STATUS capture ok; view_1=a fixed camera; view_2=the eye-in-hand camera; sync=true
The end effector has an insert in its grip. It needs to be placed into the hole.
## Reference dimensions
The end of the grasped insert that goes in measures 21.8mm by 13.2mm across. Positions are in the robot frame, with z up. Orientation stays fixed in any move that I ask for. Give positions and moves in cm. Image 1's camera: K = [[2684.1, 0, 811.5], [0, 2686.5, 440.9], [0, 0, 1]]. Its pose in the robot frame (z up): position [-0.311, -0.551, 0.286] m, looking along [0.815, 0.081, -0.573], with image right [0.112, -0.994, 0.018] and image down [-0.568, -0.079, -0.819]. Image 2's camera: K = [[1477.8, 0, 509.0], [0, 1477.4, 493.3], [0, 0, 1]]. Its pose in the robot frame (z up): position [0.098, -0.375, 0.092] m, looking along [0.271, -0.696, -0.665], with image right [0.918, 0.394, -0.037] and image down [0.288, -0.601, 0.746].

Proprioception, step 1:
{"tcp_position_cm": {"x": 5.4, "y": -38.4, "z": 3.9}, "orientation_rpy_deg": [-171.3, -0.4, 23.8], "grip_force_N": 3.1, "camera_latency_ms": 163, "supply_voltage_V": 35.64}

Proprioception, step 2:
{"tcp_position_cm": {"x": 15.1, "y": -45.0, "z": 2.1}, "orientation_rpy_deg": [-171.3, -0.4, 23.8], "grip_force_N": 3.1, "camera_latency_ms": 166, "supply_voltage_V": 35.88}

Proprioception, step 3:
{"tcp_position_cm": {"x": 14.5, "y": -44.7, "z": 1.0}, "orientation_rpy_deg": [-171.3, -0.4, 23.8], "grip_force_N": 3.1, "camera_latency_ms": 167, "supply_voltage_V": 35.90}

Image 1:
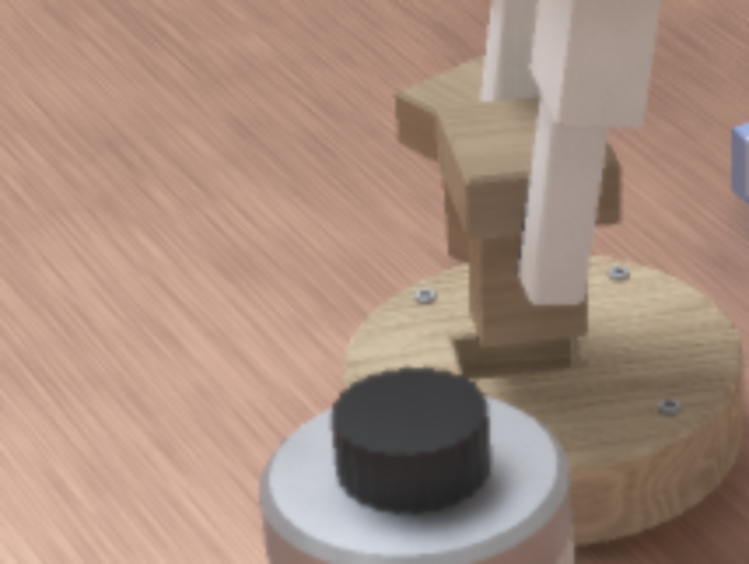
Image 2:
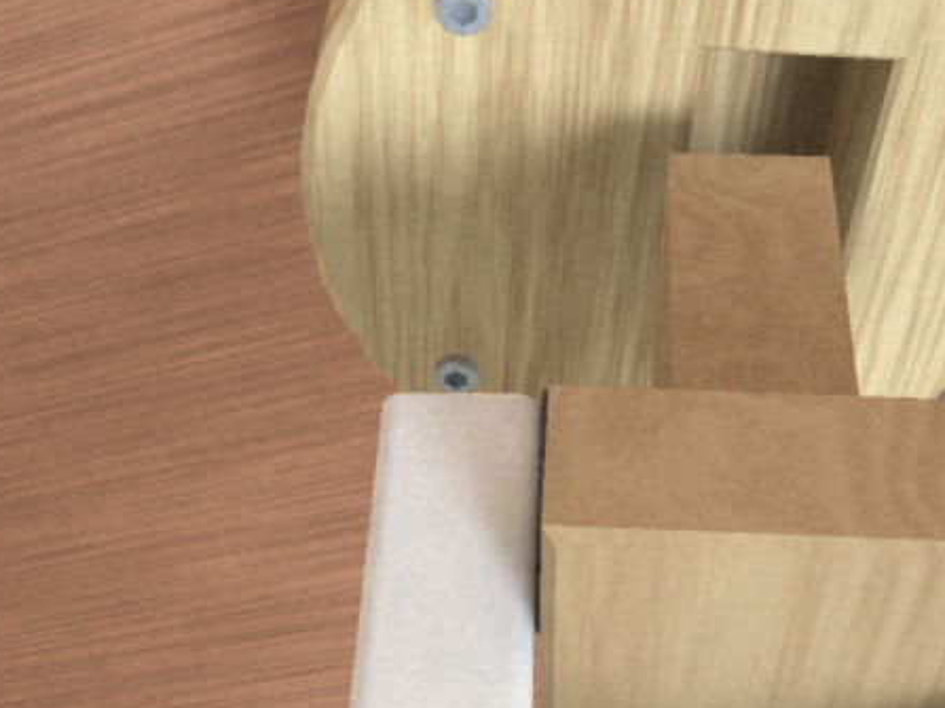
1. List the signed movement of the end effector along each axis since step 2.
{"x": -0.6, "y": 0.3, "z": -1.1}
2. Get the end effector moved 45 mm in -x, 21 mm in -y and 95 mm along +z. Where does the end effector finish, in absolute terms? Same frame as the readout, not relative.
{"x": 10.0, "y": -46.8, "z": 10.5}
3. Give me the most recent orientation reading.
[-171.3, -0.4, 23.8]
